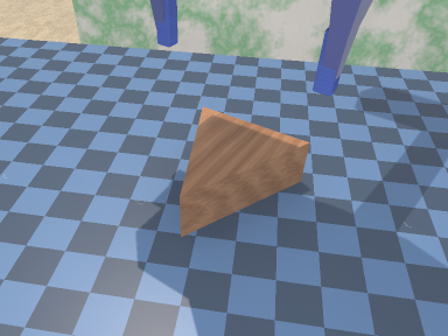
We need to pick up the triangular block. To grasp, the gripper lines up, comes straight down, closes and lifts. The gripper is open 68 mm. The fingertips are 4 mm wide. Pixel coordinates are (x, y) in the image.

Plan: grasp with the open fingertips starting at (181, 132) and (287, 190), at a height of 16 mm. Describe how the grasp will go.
It's held firmly, and lifts cleanly.
